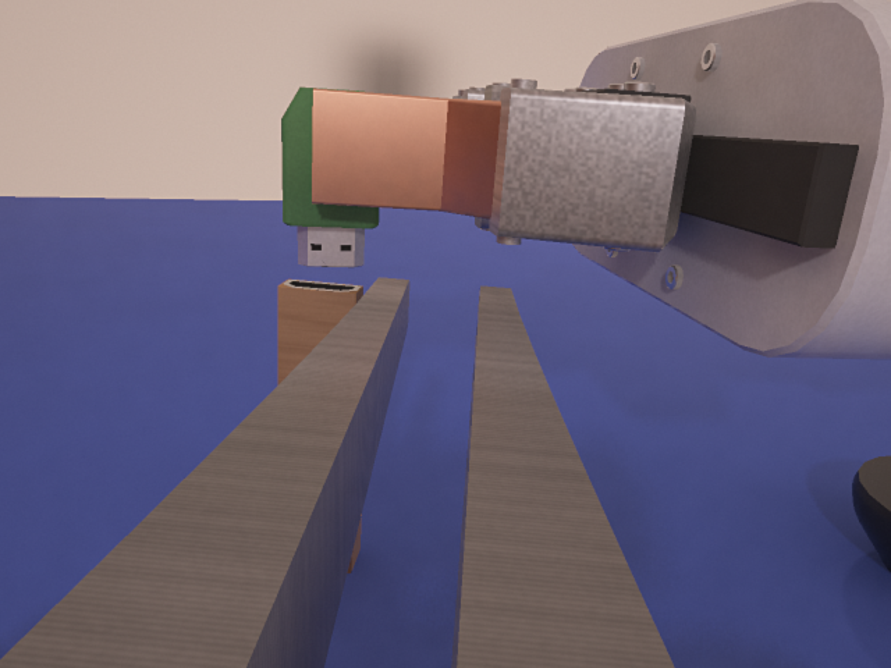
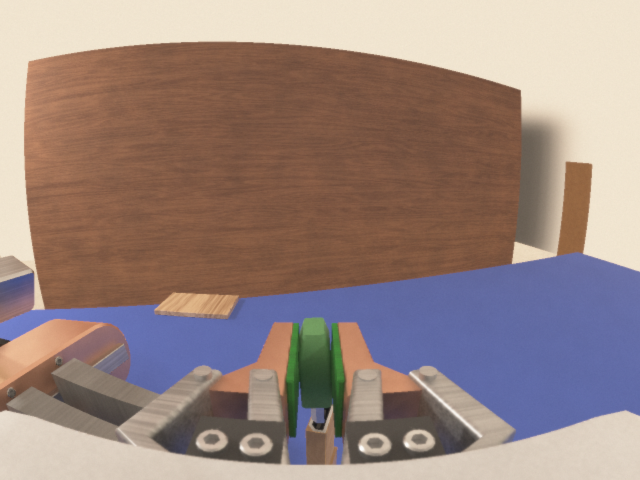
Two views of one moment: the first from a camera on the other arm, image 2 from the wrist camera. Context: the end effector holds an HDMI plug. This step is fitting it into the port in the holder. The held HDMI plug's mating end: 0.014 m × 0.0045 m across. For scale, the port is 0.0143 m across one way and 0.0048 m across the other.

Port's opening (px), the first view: [321, 286]
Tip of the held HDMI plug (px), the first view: [331, 264]
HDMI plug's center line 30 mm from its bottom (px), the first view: [332, 119]
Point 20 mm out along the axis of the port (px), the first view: [322, 193]
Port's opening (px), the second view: [321, 417]
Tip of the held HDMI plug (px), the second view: [317, 410]
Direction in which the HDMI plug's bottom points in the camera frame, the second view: [0.03, 0.98, 0.21]
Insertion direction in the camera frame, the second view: [-0.01, 0.98, 0.22]
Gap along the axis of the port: 5.1 mm
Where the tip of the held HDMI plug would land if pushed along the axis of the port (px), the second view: [317, 420]
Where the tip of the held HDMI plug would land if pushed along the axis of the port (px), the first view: [330, 288]

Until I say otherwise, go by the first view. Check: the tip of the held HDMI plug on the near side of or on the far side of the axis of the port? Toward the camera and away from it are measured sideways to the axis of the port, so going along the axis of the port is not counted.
Near side

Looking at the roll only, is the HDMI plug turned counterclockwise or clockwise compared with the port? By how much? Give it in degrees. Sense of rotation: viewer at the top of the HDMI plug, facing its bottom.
Counterclockwise, 14.2°

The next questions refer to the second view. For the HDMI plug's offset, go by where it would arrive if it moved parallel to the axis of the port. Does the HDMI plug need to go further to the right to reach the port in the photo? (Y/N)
Y
